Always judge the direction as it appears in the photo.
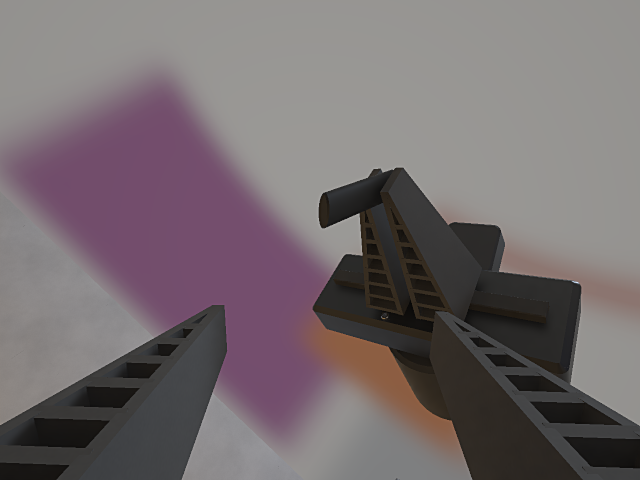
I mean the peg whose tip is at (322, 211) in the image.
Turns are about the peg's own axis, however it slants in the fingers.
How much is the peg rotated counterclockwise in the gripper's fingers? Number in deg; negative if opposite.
-16.2

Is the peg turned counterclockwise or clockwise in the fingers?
clockwise
